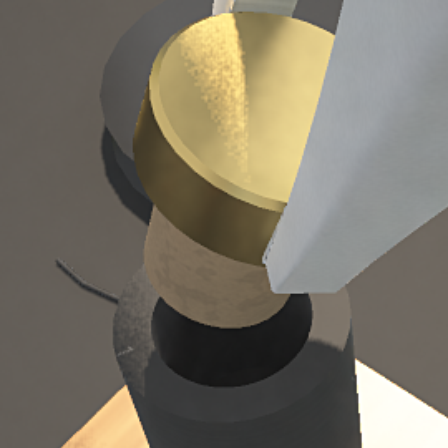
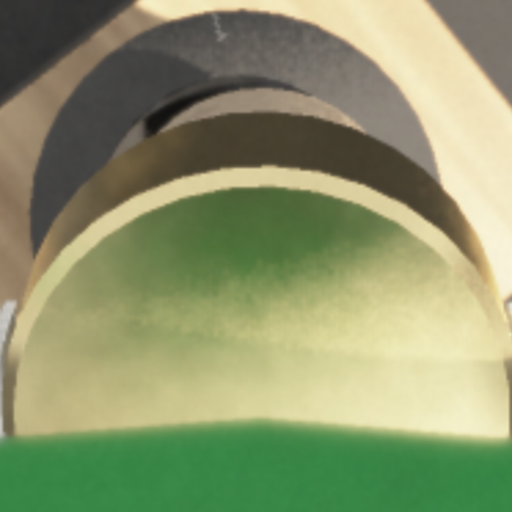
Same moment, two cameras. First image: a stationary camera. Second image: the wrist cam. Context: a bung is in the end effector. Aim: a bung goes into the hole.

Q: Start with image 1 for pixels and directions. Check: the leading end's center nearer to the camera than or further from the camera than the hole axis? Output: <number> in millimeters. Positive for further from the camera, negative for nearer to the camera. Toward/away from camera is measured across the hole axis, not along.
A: 1.1
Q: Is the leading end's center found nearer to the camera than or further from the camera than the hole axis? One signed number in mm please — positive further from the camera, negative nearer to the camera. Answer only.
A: 1.1
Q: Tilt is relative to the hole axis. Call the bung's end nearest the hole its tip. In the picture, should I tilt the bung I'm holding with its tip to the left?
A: No
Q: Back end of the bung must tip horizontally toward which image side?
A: Left
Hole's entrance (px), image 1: (232, 318)
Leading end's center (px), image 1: (220, 263)
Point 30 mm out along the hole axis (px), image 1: (206, 203)
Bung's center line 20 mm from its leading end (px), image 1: (252, 185)
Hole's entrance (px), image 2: (239, 216)
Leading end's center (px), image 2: (262, 218)
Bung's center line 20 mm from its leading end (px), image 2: (262, 312)
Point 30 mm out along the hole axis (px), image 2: (265, 221)
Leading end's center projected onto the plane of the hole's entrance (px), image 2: (250, 216)
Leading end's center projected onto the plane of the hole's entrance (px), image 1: (231, 312)
